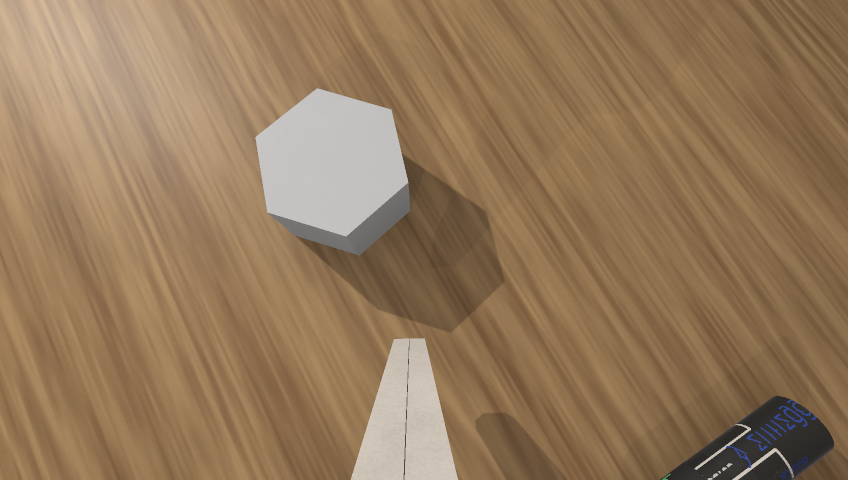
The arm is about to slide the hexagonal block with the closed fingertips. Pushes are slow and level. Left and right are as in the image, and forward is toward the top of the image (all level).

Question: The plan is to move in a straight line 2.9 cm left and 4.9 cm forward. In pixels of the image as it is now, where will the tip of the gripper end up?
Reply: (327, 204)

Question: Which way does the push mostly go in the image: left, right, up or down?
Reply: up

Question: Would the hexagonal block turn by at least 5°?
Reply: Yes

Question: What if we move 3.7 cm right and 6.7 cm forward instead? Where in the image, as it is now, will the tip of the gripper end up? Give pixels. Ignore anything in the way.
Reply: (514, 156)

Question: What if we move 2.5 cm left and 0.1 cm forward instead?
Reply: (332, 345)

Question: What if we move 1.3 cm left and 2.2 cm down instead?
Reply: (376, 346)
